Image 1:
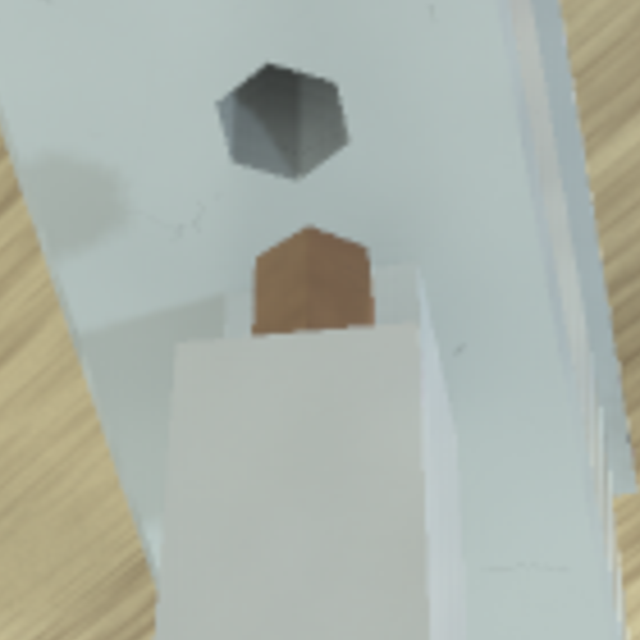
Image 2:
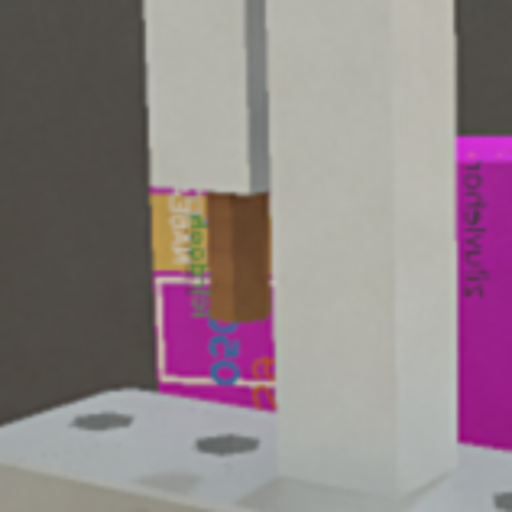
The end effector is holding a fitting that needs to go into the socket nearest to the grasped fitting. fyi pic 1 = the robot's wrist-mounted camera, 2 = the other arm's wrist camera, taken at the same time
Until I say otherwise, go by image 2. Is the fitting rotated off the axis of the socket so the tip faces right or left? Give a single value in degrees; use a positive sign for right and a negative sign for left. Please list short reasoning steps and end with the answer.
Tip at (241, 317)
30 mm back along its center line: (234, 86)
If it were straight, that would be at (234, 86)
The difference has a component of 0.0 px right
At about 7.79 px/mm, that's 0.0 / 7.79 = 0.0 mm
Its back end leans asin(0.0 / 30) = 0° that way
So: 0

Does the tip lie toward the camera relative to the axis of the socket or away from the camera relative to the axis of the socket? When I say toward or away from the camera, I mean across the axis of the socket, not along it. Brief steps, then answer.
Image 2: tip at (241, 317), socket at (226, 444)
Image 1: tip at (315, 276), socket at (283, 122)
Let g be the gap along the axis, d the offset away from image 2's camera, and s the offset to the right in image 2
s ≈ 2.5 mm
In image 2 it looks 16.4 mm out along the axis: 0.96 g + 0.28 d = 16.4
In image 1 it looks 9.9 mm out along the axis: 0.54 g - 0.65 d + 0.53 s = 9.9
Solving: g = 16.8 mm, d = 0.8 mm
So: Away

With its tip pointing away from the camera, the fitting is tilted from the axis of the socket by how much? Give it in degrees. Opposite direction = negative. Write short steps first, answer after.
If it were straight, the fitting would be seen about 78° from end-on
It's seen about 78° from end-on
Its back end leans 78 - 78 = 0°
So: 0

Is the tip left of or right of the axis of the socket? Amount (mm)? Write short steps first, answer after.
Tip at (241, 317), socket at (226, 444)
Gap along the axis ≈ 16.9 mm
Pushed straight in, it lands at (244, 442)
Its miss has a component of 18.8 px right
Scale that way ≈ 7.53 px/mm
Offset = 18.8 / 7.53 = 2.5 mm
So: Right, 2.5 mm
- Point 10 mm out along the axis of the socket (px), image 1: (281, 203)
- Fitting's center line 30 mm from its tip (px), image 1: (311, 580)
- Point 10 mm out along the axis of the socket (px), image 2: (223, 370)
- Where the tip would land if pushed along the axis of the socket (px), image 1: (316, 136)
